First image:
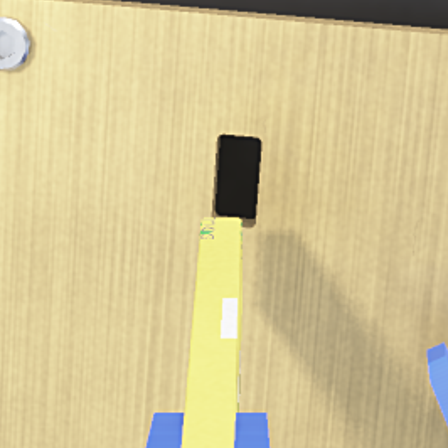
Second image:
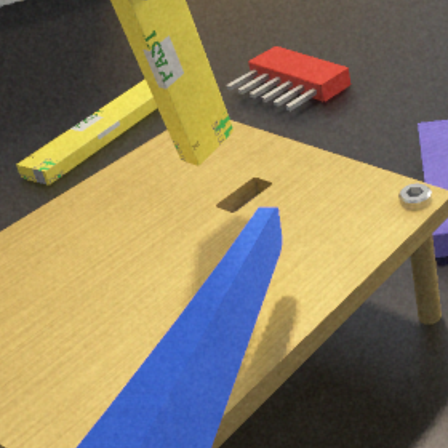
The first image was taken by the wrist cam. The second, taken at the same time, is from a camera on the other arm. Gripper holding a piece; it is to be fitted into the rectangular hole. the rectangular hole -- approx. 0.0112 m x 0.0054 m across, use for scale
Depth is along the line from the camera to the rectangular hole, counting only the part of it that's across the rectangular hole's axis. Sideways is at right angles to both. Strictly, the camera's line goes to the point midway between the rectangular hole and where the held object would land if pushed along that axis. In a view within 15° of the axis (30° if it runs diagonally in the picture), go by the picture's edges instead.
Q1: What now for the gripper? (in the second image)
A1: Swing the piece's rear end 5° right and 10° farther from the camera, pivoting on its tip. Roll it 4° clockwise, as seen from its rear end. Shift the piece 4 mm right and 3 mm farther from the camera. Then push it straight in.
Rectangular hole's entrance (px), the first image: (236, 181)
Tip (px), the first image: (222, 260)
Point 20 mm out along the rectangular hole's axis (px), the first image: (220, 223)
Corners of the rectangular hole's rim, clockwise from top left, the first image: (217, 133), (262, 137), (255, 228), (210, 224)
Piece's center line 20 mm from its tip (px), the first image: (216, 349)
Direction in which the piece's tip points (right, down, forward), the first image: [0.00, -0.41, 0.91]
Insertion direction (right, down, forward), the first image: [0.07, -0.24, 0.97]
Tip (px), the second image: (207, 144)
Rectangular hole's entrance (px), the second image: (244, 194)
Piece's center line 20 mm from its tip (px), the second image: (174, 62)
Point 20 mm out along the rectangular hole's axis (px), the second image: (223, 109)
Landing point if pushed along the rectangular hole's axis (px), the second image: (224, 209)
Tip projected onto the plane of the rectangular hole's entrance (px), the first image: (233, 225)
